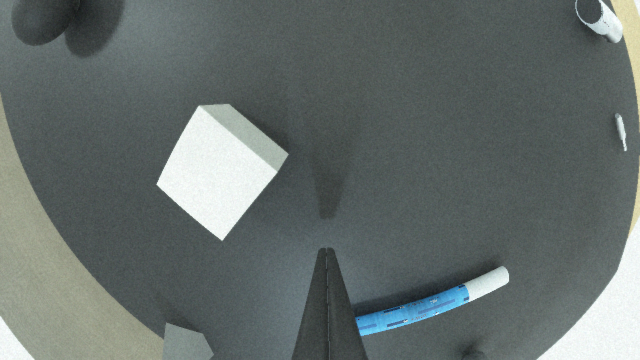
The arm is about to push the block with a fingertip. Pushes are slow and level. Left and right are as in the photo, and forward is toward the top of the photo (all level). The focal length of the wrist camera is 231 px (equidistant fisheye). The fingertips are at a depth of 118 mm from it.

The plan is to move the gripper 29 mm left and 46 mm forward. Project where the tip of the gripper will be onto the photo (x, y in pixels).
(264, 167)

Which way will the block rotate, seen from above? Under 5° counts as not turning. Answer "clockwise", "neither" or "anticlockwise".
anticlockwise

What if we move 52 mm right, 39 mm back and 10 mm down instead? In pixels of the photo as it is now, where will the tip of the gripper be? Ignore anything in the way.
(401, 285)

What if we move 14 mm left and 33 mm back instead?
(302, 293)

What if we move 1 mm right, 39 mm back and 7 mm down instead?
(326, 292)
